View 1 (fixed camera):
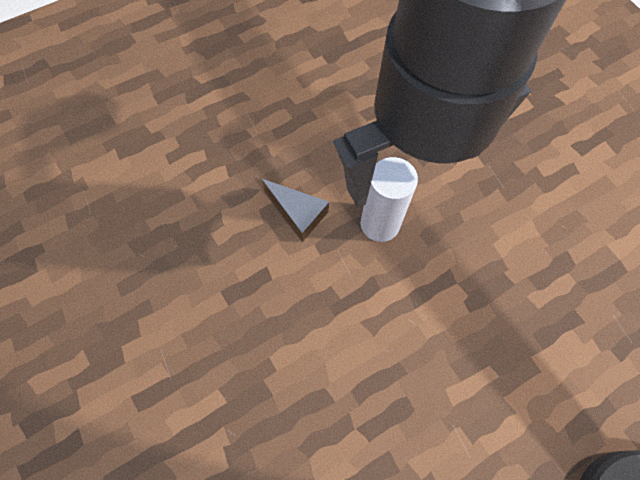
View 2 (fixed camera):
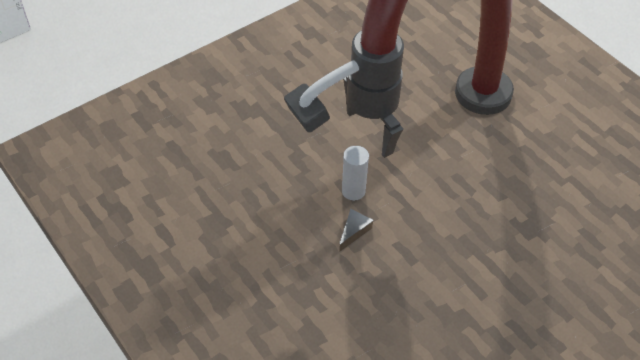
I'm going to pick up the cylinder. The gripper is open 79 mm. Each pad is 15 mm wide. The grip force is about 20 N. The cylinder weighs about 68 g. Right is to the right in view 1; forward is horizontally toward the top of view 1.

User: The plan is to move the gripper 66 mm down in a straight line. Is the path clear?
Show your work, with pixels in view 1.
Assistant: Path of the gripper's tip: [414, 172] to [398, 216]
Height above the table: 118 mm to 52 mm
Nothing is in the way.
Answer: Yes
